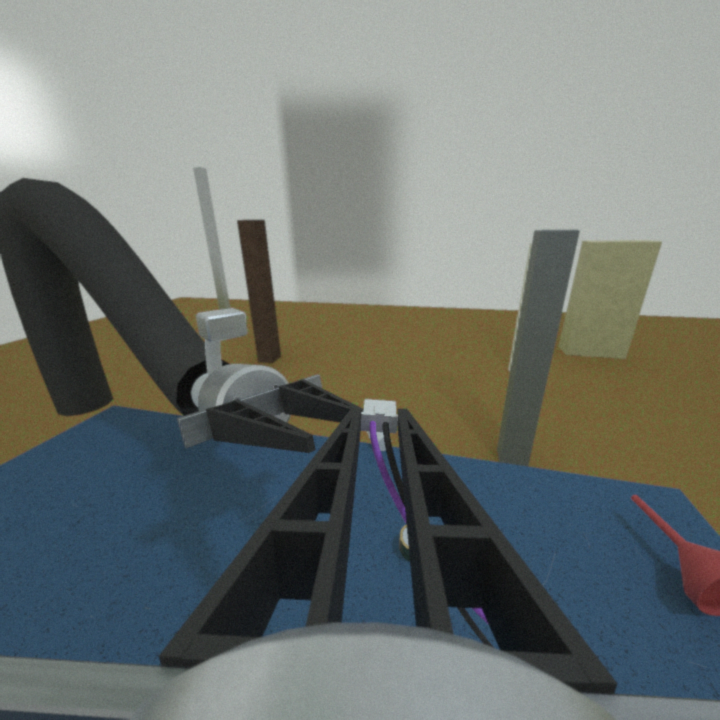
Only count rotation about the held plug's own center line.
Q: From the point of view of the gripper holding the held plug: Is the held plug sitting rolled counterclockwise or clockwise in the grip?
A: clockwise
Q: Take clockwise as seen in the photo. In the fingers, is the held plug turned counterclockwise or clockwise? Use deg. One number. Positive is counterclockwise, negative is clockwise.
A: -3
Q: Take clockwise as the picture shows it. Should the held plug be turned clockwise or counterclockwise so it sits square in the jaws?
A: counterclockwise
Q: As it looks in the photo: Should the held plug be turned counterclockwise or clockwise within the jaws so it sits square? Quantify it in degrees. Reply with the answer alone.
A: counterclockwise, 3°
